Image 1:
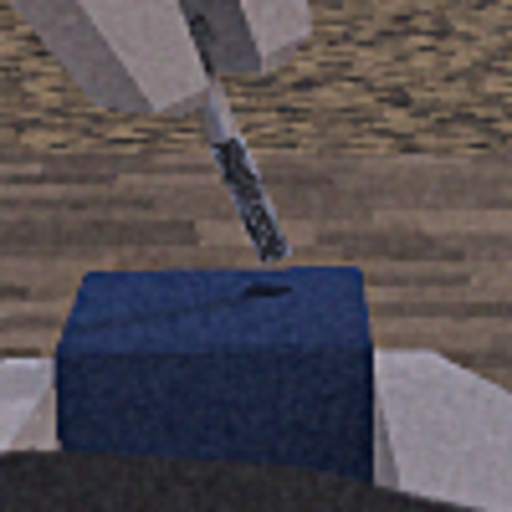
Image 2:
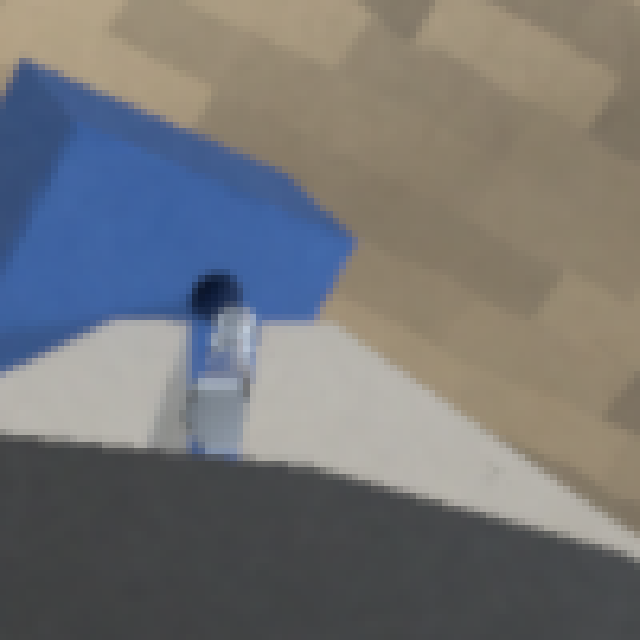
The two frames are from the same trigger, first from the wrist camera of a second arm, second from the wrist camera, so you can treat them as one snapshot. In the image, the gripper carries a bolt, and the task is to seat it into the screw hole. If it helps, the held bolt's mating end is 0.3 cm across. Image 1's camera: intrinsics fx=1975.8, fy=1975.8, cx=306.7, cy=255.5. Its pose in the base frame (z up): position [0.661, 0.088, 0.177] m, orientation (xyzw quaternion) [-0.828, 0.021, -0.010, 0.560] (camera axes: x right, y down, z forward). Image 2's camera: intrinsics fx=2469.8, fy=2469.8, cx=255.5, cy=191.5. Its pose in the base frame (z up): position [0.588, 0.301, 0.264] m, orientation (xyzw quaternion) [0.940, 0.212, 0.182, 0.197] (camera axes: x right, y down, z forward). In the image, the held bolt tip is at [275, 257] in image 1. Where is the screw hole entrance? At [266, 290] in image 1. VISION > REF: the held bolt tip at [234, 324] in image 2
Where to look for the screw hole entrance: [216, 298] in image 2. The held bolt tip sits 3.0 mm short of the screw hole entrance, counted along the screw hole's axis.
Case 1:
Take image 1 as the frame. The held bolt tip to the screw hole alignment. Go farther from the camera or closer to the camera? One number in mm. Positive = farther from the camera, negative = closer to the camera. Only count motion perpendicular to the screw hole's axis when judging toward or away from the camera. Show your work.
Image 1: tip at [275, 257], screw hole at [266, 290]
Image 2: tip at [234, 324], screw hole at [216, 298]
Let g be the gap along the axis, d the offset away from image 1's camera, and s the offset to the right in image 1
s ≈ 0.8 mm
In image 1 it looks 2.7 mm out along the axis: 0.96 g + 0.26 d = 2.7
In image 2 it looks -0.2 mm across the axis (right is positive): 0.89 d + 0.45 s = -0.2
Solving: g = 3.0 mm, d = -0.6 mm
Answer: 0.6

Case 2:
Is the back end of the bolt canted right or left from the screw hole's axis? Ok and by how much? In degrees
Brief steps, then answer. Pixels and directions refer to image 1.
Tip at [275, 257]
10 mm back along its center line: [228, 149]
If it were straight, that would be at [272, 139]
The difference has a component of 44.2 px left
At about 12.2 px/mm, that's 44.2 / 12.2 = 3.6 mm
Its back end leans asin(3.6 / 10) = 21° that way, so its tip points right
Answer: 21 degrees left
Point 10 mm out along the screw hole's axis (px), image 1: [263, 173]
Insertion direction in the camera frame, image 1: [0.02, 0.97, 0.25]
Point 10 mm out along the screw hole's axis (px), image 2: [259, 351]
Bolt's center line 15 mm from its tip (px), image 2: [225, 387]
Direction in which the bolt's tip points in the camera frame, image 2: [0.03, -0.23, 0.97]
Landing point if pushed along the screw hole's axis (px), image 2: [222, 309]
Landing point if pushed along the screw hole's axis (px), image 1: [276, 292]

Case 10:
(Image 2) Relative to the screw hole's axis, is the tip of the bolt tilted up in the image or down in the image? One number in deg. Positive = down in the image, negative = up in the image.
7
